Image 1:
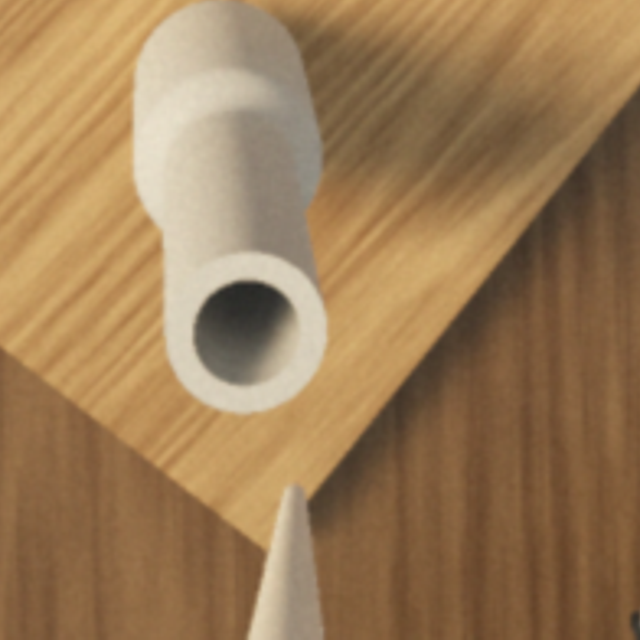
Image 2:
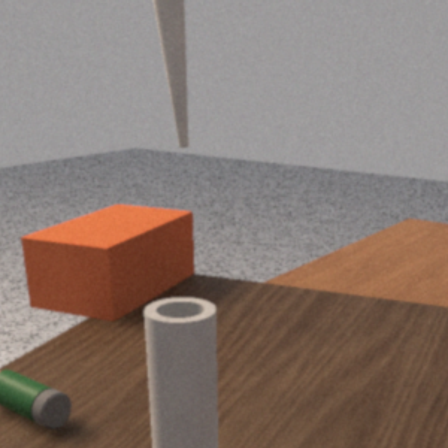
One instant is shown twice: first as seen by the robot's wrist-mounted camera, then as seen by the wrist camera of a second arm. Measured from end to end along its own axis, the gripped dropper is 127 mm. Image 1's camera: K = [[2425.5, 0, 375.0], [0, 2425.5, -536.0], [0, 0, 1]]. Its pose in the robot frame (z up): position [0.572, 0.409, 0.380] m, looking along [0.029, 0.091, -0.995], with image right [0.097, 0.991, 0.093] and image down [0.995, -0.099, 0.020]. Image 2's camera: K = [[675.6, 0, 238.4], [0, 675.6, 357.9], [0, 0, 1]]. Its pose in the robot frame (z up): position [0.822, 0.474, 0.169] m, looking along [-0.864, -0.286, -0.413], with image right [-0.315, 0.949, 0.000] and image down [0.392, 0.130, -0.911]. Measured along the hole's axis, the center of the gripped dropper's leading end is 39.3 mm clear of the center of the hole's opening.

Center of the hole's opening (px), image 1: (246, 332)
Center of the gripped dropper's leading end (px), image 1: (294, 494)
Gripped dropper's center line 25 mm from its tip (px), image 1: (287, 625)
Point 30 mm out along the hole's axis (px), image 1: (258, 446)
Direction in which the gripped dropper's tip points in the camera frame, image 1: [-0.01, -0.02, 1.00]
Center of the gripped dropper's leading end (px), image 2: (184, 147)
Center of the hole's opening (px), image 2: (180, 309)
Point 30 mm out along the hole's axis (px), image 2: (175, 188)
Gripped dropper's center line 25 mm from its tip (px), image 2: (171, 23)
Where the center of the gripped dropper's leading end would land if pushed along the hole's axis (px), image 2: (189, 312)
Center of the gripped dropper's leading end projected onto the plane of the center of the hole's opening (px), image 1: (273, 339)

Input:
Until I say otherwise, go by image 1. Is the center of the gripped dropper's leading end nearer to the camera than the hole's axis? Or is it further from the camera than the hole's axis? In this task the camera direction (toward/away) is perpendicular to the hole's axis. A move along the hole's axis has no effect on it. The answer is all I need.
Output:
Further

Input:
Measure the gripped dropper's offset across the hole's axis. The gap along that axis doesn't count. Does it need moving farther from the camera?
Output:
No.

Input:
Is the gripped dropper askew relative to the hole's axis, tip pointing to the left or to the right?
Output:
Right

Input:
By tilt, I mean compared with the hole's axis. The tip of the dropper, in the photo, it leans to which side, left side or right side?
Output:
right
